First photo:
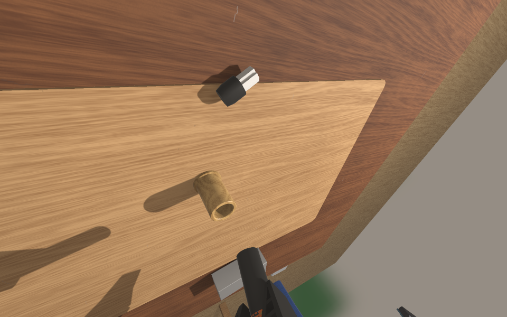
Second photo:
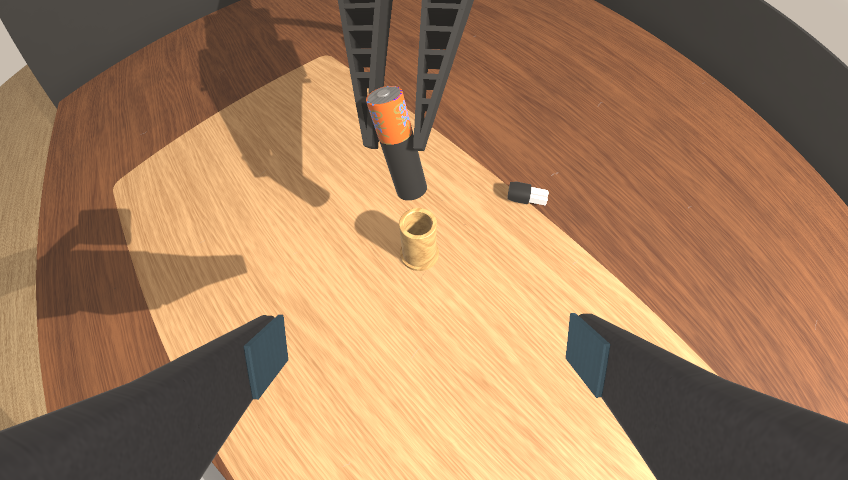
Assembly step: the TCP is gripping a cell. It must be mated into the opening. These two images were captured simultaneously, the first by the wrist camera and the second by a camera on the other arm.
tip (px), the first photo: (247, 253)
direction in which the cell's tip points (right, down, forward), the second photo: [0.19, 0.63, 0.75]
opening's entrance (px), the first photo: (223, 211)
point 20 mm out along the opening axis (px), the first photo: (233, 229)
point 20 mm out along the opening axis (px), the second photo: (416, 205)
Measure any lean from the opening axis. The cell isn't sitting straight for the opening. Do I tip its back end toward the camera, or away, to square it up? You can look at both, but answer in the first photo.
Away
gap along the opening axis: 41.7 mm
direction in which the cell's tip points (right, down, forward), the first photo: [-0.30, -0.64, 0.71]
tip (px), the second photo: (412, 189)
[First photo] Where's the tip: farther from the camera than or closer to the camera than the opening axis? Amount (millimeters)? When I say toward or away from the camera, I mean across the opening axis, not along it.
5.3 mm farther
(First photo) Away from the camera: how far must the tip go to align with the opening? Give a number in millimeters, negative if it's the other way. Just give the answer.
-5.3
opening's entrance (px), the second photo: (417, 222)
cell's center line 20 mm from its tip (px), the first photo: (254, 278)
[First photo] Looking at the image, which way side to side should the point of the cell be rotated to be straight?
Left
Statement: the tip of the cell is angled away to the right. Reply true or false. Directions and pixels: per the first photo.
true
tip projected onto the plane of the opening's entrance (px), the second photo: (414, 228)
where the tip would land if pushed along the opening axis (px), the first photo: (225, 214)
